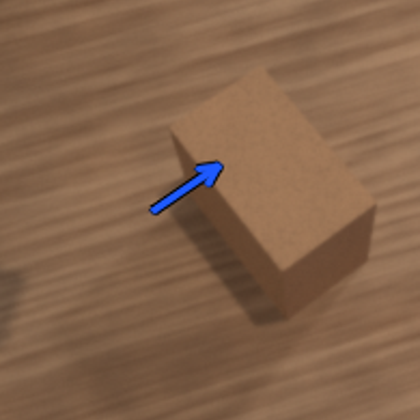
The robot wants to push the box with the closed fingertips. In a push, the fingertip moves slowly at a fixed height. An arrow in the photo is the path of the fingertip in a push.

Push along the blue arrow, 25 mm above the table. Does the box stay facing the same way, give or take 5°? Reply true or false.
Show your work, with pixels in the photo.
The push goes from [154, 210] to [217, 166].
In the photo, it goes mostly right.
The center of mass is at [274, 198]. Projected to the push's height, it's at [275, 209].
The push's line passes above the center of mass.
Pushing right, above the center of mass, turns it clockwise.
Answer: false
